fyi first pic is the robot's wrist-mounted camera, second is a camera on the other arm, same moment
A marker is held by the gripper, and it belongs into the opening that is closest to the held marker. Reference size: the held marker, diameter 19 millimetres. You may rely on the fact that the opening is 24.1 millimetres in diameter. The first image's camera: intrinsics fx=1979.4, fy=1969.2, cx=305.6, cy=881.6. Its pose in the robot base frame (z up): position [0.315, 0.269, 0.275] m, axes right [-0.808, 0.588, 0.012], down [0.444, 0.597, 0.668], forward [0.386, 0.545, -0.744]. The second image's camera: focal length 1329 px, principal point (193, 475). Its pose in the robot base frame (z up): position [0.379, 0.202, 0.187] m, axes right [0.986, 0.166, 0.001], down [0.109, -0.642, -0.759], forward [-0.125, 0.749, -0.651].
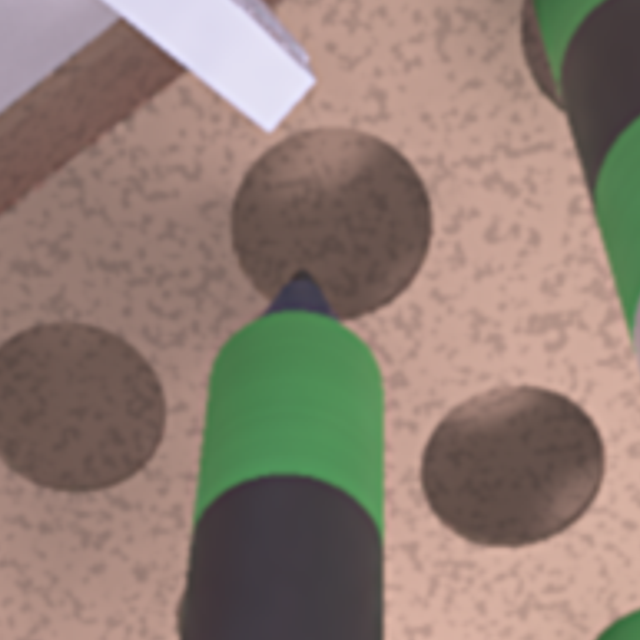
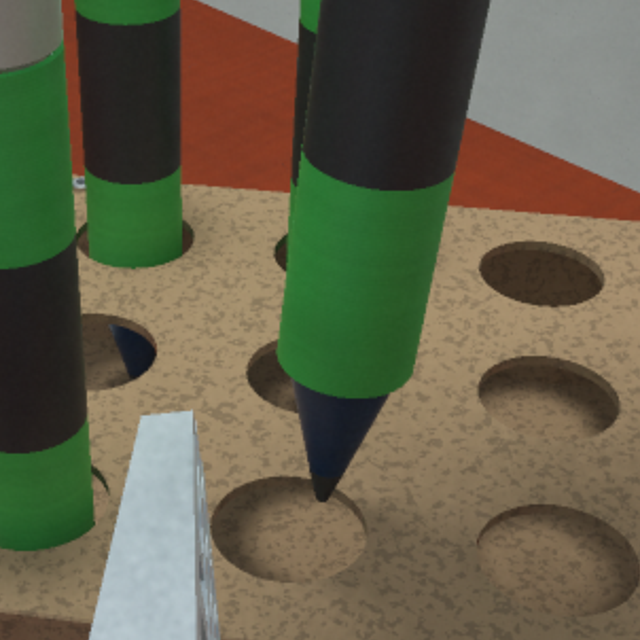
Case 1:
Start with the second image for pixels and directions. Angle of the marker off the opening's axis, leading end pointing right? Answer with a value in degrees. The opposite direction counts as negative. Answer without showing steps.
-3

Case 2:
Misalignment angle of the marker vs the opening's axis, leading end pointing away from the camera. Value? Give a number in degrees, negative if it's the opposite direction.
-1

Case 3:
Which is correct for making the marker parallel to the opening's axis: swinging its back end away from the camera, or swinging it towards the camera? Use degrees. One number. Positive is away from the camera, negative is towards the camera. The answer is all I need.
-1

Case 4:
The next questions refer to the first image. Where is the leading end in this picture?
(302, 275)

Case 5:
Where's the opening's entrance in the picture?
(331, 227)

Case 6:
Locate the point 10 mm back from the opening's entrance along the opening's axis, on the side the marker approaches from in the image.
(333, 264)

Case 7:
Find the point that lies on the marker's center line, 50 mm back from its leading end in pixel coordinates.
(288, 519)

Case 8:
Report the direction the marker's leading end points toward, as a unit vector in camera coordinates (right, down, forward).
[0.03, -0.70, 0.71]

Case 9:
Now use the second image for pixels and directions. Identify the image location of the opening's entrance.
(288, 527)

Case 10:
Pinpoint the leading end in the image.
(321, 498)

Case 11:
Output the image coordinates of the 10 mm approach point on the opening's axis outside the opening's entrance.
(291, 477)

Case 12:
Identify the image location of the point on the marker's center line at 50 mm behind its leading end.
(371, 199)

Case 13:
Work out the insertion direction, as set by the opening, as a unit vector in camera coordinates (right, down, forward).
[0.00, 0.76, 0.65]

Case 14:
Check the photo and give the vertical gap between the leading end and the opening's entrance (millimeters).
6 mm

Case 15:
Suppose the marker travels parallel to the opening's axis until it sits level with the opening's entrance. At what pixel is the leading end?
(319, 528)

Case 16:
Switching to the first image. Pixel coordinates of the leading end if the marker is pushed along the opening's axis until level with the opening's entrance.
(301, 253)
